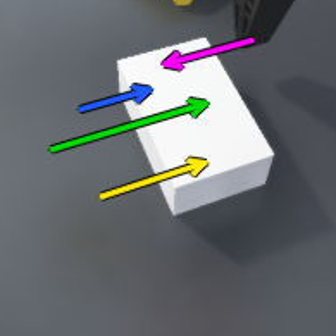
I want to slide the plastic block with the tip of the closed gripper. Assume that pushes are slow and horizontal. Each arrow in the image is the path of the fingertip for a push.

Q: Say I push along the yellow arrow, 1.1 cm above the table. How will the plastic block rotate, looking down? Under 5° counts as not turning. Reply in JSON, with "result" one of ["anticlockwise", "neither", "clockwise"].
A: {"result": "anticlockwise"}

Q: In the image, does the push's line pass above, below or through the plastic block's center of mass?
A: Below it

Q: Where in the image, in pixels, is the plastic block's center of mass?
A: (190, 121)

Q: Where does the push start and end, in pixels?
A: From (102, 196) to (204, 162)
